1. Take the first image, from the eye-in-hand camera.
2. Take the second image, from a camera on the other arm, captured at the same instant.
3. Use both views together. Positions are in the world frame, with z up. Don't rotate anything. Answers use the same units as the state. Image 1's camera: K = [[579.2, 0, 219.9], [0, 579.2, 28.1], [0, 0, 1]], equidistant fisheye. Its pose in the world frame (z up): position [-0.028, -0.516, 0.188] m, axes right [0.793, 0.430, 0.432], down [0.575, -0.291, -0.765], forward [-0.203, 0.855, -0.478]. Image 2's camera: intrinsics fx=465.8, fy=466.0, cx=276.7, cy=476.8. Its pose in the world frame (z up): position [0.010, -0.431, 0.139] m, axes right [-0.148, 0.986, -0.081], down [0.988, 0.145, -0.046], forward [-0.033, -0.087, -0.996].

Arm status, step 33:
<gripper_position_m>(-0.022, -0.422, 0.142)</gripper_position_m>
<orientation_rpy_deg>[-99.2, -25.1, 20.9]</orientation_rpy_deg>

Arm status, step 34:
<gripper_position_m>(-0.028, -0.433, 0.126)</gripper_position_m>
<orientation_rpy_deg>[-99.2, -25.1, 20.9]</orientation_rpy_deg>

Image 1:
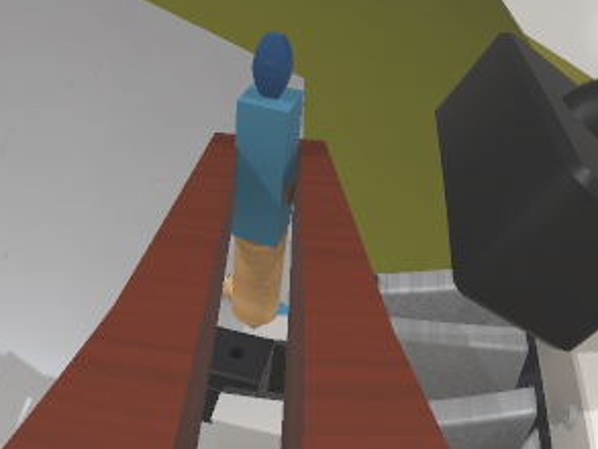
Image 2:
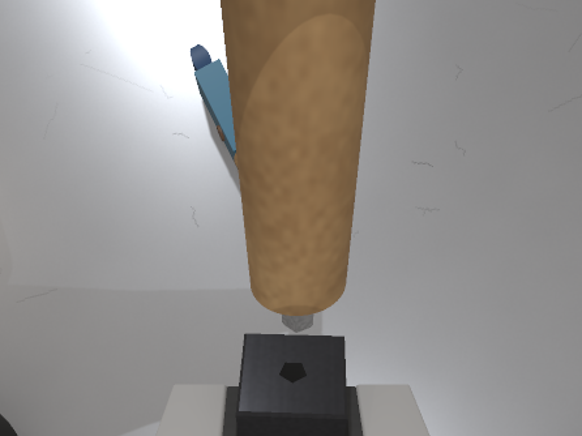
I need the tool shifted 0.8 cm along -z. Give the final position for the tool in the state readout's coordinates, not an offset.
(-0.028, -0.433, 0.118)
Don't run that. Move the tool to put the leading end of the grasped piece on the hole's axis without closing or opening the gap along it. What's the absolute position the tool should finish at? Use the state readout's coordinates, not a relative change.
(-0.031, -0.434, 0.125)
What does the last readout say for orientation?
[-99.2, -25.1, 20.9]
